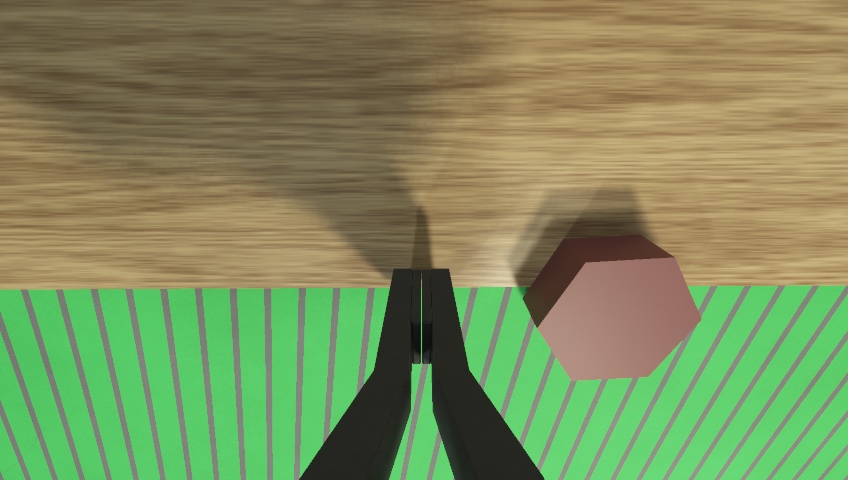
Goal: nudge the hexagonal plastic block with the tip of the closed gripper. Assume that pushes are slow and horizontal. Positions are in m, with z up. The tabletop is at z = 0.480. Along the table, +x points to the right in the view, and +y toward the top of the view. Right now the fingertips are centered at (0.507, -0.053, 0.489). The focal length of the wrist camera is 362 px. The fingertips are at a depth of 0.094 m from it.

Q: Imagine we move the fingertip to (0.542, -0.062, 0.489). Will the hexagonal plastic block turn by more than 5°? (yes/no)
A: yes
